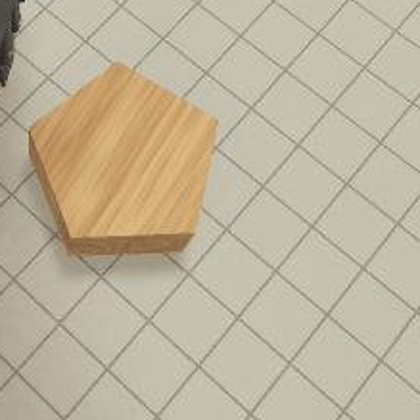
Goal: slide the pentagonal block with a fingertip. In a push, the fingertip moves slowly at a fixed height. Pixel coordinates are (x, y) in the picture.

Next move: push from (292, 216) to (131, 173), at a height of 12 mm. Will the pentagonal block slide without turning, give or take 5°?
Yes.
